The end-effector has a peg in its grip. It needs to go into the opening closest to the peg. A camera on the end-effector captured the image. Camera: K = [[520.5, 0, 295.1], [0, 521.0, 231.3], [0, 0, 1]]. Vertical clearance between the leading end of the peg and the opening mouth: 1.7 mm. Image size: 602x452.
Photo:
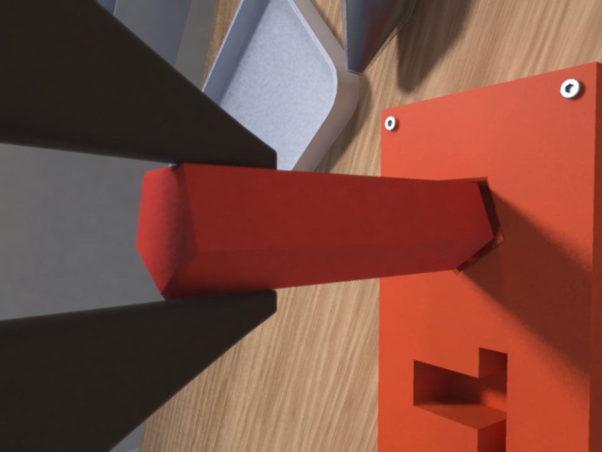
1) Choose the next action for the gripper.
It's lined up and straight, so slide it straight in.

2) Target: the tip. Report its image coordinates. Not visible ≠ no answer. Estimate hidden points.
[455, 222]

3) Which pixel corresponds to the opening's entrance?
[458, 222]

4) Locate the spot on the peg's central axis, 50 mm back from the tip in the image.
[329, 224]

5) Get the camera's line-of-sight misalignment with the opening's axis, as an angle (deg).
36°

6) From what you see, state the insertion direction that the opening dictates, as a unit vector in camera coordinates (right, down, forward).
[0.81, -0.01, 0.59]

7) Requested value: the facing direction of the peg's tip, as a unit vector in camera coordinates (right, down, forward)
[0.79, -0.02, 0.62]

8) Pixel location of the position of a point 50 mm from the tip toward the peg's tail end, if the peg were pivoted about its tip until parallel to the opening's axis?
[325, 222]

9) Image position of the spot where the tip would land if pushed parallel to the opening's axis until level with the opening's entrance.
[458, 222]
